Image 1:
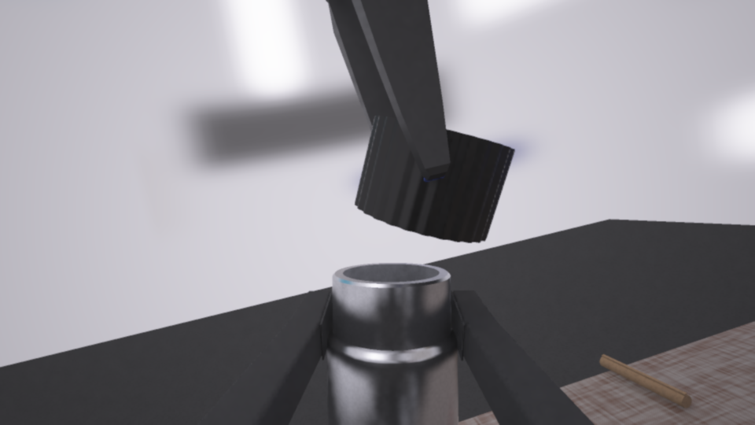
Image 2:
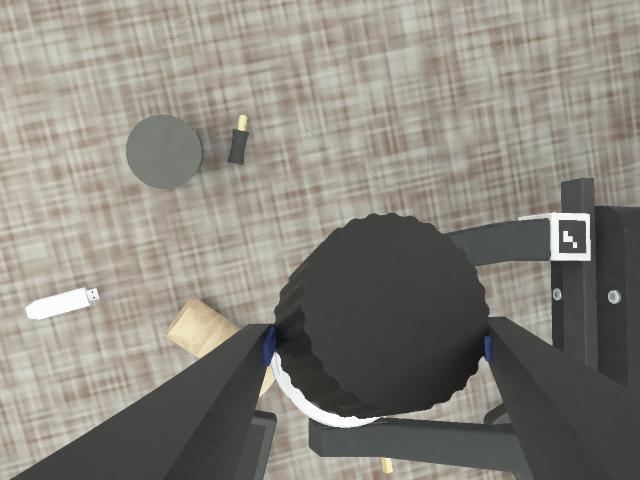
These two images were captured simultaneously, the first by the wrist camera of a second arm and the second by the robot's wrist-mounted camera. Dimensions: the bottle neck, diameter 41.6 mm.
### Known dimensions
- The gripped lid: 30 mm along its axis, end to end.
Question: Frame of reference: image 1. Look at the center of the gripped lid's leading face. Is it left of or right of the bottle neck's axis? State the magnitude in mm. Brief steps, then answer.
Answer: Leading end at (419, 218), bottle neck at (390, 271)
Gap along the axis ≈ 19.0 mm
Pushed straight on, it lands at (420, 271)
Its miss has a component of 29.2 px right
Scale that way ≈ 2.82 px/mm
Offset = 29.2 / 2.82 = 10.4 mm
So: Right, 10.4 mm

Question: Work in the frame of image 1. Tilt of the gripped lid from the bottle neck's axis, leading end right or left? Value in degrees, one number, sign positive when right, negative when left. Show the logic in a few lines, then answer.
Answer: Leading end at (419, 218)
10 mm back along its center line: (427, 191)
If it were straight, that would be at (419, 190)
The difference has a component of 7.5 px right
At about 2.87 px/mm, that's 7.5 / 2.87 = 2.6 mm
Its back end leans asin(2.6 / 10) = 15° that way, so its leading end points left
So: -15

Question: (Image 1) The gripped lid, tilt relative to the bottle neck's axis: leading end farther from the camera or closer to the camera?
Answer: Farther
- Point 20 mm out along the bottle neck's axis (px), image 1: (390, 215)
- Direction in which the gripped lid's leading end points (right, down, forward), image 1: [-0.24, 0.95, 0.21]
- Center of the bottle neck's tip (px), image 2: (346, 358)
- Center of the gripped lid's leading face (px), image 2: (356, 330)
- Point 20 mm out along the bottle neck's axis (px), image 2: (357, 368)
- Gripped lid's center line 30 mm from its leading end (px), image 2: (398, 308)
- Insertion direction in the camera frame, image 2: [-0.10, 0.04, 0.99]
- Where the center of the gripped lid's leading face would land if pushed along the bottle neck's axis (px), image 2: (346, 324)

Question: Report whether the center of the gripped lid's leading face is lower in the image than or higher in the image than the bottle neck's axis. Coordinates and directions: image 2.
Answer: Higher

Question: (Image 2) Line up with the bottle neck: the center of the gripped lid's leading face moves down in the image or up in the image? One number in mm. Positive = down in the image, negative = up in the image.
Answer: +10.4
